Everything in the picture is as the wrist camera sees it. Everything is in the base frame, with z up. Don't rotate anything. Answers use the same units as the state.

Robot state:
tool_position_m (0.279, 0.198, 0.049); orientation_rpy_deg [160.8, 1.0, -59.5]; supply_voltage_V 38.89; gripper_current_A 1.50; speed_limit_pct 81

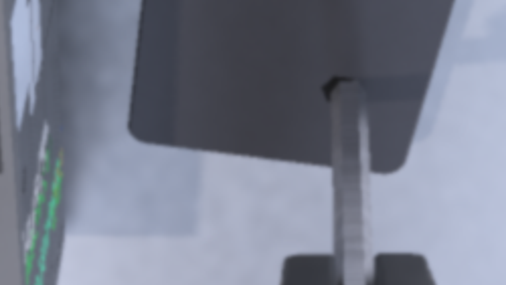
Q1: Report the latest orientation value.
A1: [160.8, 1.0, -59.5]

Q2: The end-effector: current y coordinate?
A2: 0.198 m
